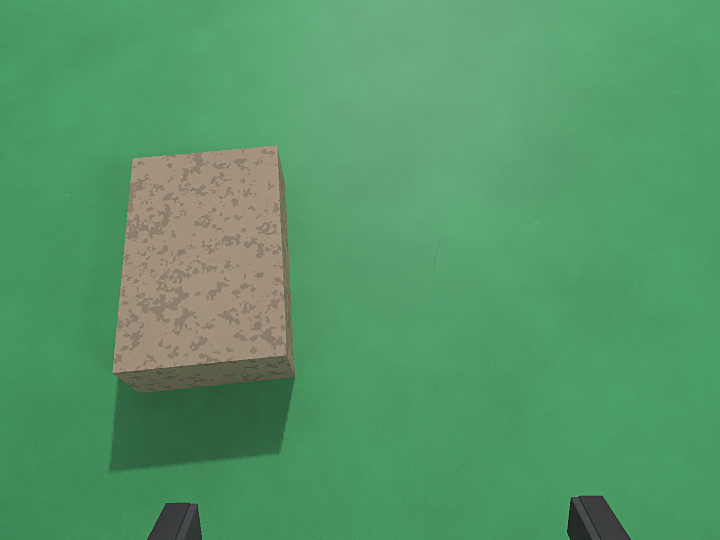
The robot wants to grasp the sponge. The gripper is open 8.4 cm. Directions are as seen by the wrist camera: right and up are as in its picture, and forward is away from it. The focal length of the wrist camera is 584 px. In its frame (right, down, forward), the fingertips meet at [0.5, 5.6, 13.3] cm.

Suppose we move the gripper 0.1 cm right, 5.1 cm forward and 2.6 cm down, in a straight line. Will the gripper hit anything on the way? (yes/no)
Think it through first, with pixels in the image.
Path of the gripper's tip: [383, 517] to [379, 531]
Height above the table: 7.2 cm to 1.5 cm
Nothing is in the way.
Answer: no

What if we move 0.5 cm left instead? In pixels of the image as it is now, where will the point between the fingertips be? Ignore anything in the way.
[363, 517]
